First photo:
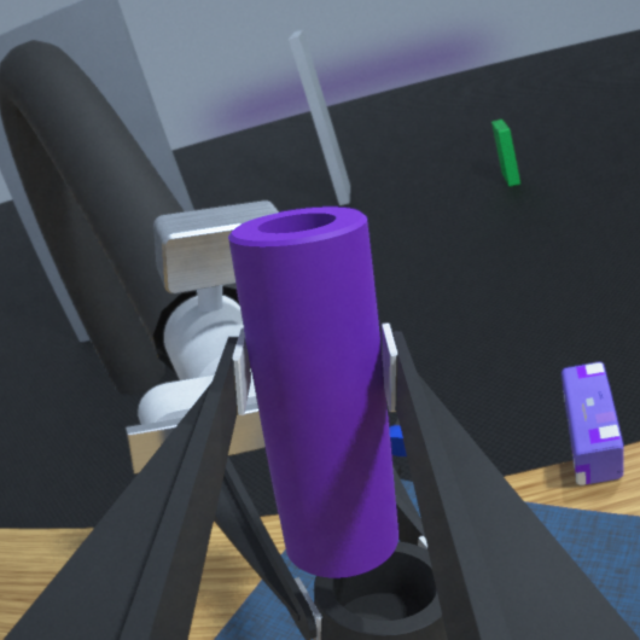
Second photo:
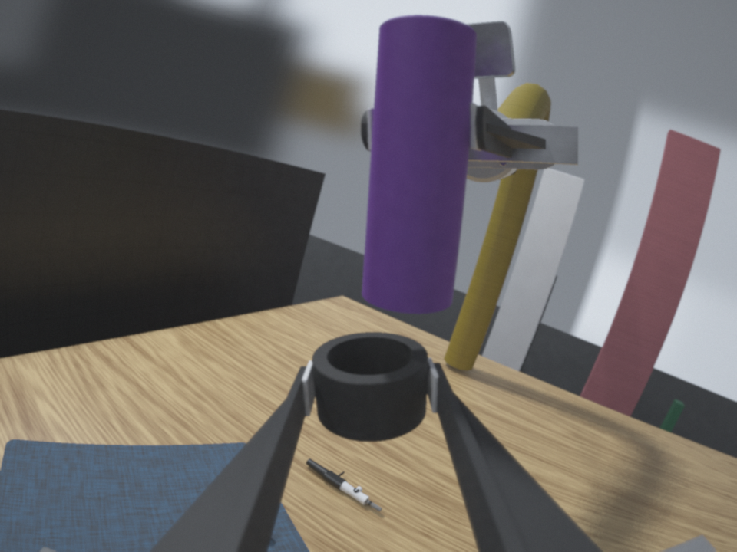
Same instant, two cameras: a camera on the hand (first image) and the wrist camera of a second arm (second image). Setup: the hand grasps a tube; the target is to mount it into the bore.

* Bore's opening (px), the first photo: [385, 583]
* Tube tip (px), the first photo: [341, 539]
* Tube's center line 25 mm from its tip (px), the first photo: [332, 474]
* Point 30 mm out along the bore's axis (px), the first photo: [387, 515]
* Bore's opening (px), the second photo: [369, 354]
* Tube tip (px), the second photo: [407, 296]
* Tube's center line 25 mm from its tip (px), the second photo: [413, 231]
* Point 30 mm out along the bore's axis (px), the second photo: [367, 282]
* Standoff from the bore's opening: 24.6 mm
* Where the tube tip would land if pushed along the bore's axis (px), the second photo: [407, 354]
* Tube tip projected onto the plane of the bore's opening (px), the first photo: [342, 595]
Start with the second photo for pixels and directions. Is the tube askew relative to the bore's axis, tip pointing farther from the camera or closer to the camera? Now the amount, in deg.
1.7 deg farther
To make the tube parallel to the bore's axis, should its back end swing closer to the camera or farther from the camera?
Farther
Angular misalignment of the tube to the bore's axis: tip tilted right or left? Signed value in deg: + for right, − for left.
-5.4
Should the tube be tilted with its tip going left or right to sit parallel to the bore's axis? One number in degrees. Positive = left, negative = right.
-5.4
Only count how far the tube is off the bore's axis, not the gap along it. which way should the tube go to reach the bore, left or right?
left
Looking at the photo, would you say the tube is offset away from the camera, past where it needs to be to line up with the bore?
No
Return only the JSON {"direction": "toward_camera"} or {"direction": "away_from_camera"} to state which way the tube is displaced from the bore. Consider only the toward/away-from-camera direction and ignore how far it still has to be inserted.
{"direction": "toward_camera"}
